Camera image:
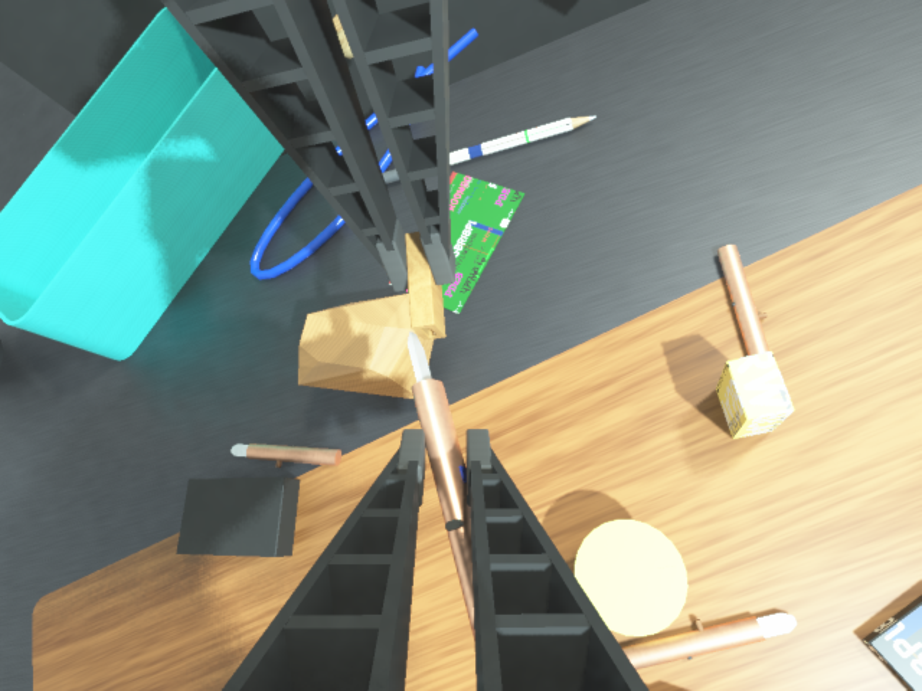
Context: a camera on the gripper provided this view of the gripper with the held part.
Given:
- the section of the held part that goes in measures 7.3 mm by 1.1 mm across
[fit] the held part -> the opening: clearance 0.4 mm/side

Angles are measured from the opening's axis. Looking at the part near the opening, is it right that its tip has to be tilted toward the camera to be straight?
Yes
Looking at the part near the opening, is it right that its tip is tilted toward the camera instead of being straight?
No
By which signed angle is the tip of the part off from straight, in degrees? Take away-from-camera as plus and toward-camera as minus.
+10°
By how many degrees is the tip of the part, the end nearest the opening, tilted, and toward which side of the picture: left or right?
10° to the left
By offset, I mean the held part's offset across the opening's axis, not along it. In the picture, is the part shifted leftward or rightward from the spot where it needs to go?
It's shifted leftward.
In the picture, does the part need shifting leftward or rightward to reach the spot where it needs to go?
It needs shifting rightward.
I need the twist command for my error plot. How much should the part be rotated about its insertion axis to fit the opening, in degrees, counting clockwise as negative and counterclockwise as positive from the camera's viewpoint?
-12°
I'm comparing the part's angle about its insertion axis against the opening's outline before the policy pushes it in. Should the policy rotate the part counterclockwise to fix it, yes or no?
No.
